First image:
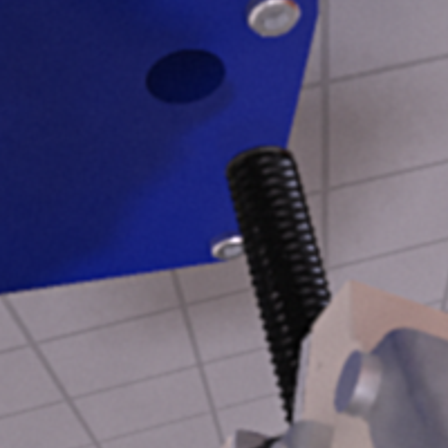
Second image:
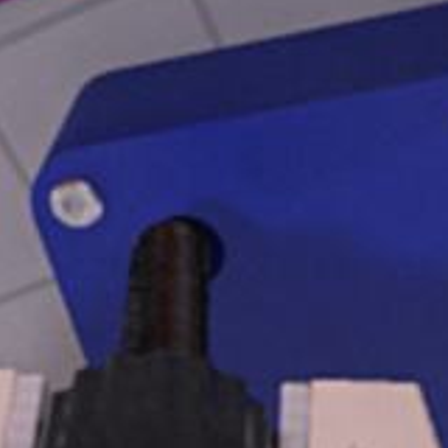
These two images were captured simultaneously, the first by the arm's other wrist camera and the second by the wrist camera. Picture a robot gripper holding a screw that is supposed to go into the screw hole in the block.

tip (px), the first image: [259, 163]
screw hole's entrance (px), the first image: [186, 77]
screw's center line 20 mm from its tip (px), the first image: [302, 331]
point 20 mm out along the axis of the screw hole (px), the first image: [234, 232]
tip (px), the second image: [171, 254]
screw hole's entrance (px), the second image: [185, 252]
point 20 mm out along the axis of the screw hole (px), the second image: [161, 347]
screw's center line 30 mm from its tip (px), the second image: [159, 432]
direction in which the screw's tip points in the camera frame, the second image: [-0.05, -0.60, 0.80]
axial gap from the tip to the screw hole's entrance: 11.1 mm
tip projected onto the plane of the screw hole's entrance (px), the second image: [183, 206]
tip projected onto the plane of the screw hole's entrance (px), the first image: [232, 81]

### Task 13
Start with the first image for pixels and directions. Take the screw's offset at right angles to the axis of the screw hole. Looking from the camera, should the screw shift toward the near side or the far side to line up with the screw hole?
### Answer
Near side

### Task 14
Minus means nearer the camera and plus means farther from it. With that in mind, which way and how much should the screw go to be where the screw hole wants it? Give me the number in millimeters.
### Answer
-2.8 mm

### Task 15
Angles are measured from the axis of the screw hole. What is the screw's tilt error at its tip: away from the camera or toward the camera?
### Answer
The tip is off by 4° toward the camera.

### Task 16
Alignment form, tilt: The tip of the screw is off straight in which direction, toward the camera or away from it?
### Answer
The tip is off straight by 4° toward the camera.

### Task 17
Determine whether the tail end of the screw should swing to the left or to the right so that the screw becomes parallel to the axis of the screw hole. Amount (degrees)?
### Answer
right, 4°

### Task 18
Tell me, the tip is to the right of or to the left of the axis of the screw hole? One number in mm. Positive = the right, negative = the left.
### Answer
4.7

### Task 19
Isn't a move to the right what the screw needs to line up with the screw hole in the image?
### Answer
No
